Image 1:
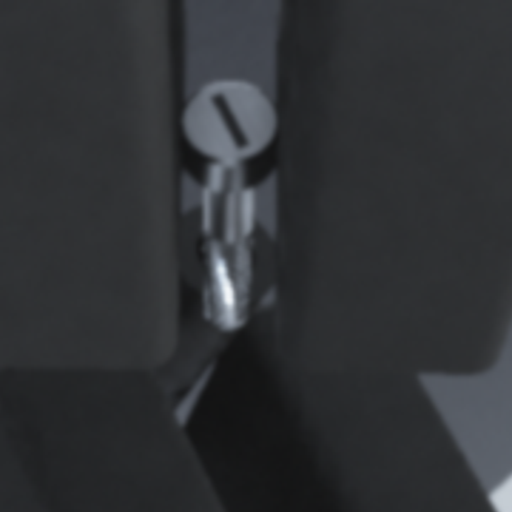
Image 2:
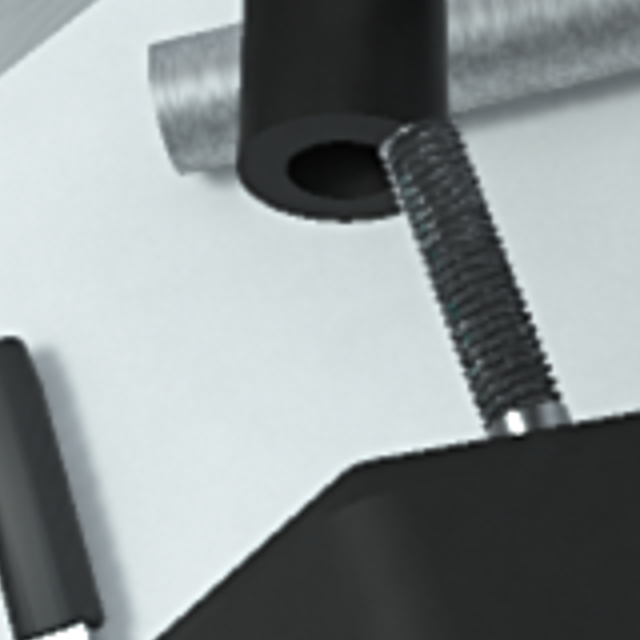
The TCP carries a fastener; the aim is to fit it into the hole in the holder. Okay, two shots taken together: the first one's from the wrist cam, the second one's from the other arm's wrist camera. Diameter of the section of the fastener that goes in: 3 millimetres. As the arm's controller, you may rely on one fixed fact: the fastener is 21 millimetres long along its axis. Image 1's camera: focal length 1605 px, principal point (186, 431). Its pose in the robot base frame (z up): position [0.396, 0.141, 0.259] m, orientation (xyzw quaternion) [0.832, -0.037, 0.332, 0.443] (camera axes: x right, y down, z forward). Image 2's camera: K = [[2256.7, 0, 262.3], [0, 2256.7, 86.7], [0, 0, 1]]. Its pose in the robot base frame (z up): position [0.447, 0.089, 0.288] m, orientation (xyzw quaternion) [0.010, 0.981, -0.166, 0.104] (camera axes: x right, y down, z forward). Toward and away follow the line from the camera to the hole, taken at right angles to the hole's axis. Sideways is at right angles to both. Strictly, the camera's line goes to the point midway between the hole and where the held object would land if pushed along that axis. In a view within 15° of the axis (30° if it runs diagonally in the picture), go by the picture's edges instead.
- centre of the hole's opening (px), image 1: (225, 253)
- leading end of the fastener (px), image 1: (226, 310)
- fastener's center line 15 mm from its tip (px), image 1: (228, 184)
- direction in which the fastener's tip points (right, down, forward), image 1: [0.01, 0.43, 0.90]
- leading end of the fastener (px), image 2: (418, 136)
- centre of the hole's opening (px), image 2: (343, 170)
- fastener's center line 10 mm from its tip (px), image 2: (516, 395)
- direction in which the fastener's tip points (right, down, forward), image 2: [-0.30, -0.86, 0.41]
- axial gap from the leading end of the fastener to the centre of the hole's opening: 1.4 mm
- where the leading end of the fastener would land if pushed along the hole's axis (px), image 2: (418, 101)
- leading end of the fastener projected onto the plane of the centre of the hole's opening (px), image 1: (219, 321)
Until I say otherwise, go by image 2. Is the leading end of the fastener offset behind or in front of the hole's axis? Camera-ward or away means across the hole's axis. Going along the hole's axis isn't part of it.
in front
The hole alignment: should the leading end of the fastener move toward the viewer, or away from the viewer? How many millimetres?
away, 4.8 mm
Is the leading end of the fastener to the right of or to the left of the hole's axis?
right
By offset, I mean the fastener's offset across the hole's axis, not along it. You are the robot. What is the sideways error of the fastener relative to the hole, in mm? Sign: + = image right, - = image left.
+2.8 mm
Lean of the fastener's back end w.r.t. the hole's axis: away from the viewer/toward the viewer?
away
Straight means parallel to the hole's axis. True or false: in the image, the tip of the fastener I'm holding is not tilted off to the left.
False
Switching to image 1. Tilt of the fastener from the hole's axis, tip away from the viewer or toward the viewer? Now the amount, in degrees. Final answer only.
away, 11°
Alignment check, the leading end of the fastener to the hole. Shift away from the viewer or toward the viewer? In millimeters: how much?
away, 5.0 mm
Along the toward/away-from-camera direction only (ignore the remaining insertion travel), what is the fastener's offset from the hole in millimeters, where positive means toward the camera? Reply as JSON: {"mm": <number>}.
{"mm": 5.0}
